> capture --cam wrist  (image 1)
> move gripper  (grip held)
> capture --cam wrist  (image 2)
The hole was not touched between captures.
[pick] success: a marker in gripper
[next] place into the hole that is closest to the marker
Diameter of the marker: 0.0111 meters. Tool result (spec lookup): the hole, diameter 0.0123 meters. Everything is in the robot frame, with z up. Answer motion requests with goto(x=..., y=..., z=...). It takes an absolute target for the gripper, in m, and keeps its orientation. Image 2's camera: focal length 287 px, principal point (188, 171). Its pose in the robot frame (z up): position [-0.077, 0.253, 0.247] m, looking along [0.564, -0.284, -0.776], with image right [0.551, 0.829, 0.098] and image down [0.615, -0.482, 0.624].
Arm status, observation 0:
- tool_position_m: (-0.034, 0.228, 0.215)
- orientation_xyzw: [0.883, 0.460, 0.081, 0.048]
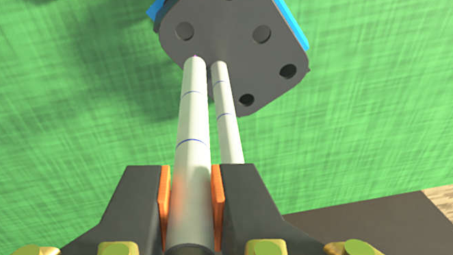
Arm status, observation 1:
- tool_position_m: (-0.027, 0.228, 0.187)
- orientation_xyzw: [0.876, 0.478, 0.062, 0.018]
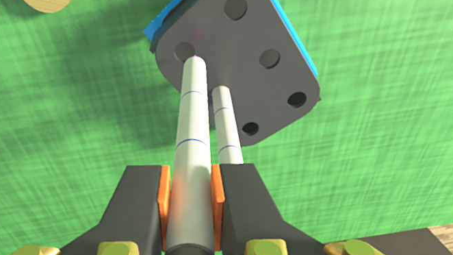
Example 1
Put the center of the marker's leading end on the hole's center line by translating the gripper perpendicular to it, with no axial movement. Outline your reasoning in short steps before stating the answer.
Now at (-0.027, 0.228, 0.187)
Move by (-0.003, -0.005, -0.001)
x: -0.027 - 0.003 = -0.030
y: 0.228 - 0.005 = 0.223
z: 0.187 - 0.001 = 0.186
Answer: goto(x=-0.030, y=0.223, z=0.186)
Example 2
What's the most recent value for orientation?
[0.876, 0.478, 0.062, 0.018]
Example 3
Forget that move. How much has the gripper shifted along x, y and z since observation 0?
(0.007, 0.000, -0.028)
